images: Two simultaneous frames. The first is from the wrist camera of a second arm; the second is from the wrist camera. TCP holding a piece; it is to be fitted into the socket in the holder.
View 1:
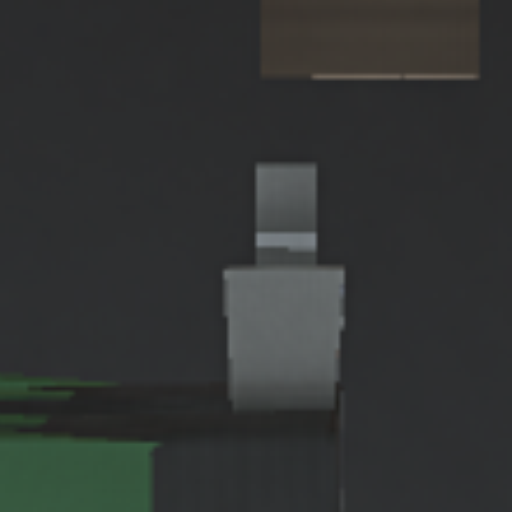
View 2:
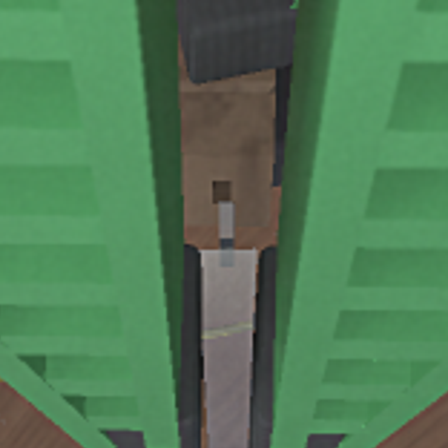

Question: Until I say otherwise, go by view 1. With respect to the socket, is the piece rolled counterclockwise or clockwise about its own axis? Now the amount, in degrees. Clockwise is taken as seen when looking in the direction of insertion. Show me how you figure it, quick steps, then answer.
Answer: Across its tip, its midline runs from (257, 164) to (316, 165)
Matched to the socket, that would run from (257, 164) to (316, 165)
So it's rolled about 0°
So: 0°

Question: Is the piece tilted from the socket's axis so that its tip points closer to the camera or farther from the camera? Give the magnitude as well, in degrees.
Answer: 2° farther
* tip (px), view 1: (287, 164)
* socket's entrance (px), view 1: (369, 77)
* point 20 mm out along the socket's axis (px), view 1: (365, 363)
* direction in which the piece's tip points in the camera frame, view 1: [0.01, -1.00, -0.08]
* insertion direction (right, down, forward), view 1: [0.01, -0.99, -0.11]
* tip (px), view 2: (226, 211)
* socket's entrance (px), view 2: (221, 192)
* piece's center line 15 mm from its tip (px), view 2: (227, 332)
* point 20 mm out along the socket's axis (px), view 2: (217, 346)
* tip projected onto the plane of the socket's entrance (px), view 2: (227, 164)
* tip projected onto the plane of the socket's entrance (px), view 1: (287, 77)
